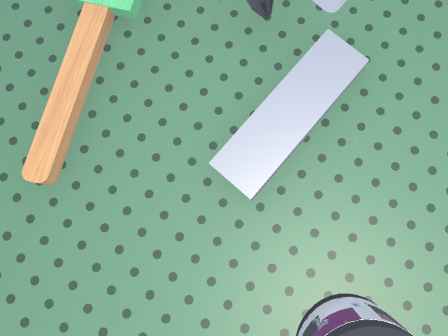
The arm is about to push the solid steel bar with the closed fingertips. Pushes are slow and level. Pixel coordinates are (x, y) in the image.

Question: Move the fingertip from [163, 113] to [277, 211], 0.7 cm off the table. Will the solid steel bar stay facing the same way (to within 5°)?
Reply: No
